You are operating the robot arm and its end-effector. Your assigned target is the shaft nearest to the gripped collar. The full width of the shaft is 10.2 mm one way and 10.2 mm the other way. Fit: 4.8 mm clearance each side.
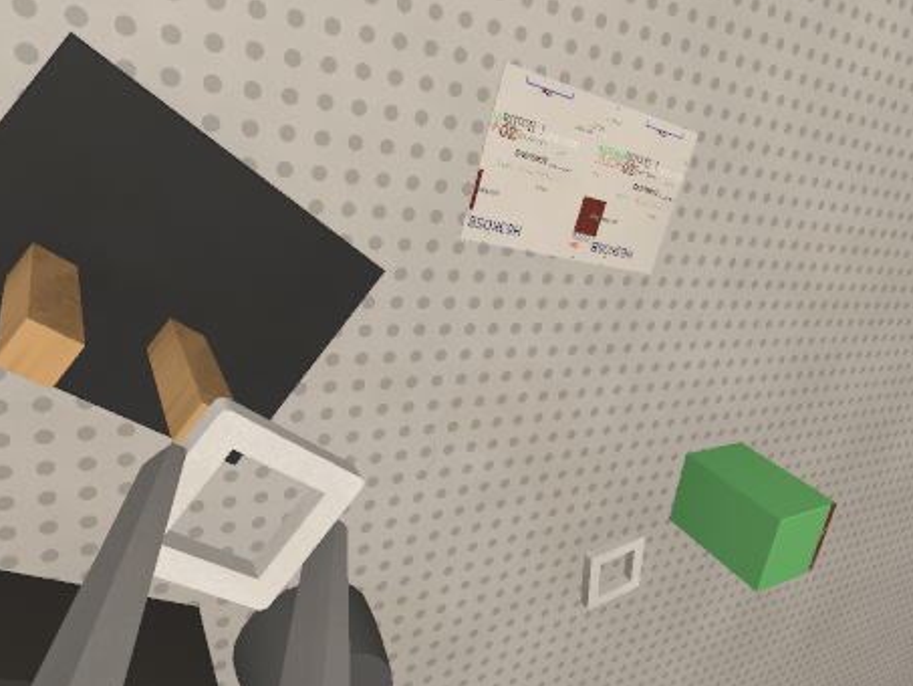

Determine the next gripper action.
It's lined up and straight, so guide it straight on.

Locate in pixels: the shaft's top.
(209,431)

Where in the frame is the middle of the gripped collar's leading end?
(240,500)

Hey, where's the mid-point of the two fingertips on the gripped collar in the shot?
(253,492)

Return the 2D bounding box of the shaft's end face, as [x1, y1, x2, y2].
[172, 402, 244, 460]

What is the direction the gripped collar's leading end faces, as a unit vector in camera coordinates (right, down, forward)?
[-0.49, -0.36, 0.80]

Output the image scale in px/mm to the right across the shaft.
5.2

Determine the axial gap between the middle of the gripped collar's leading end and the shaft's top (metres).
0.0275

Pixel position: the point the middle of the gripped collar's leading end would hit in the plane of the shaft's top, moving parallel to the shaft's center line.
(213,429)

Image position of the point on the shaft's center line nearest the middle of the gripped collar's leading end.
(235,503)

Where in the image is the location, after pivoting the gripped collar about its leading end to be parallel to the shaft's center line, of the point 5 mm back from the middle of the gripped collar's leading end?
(246,515)
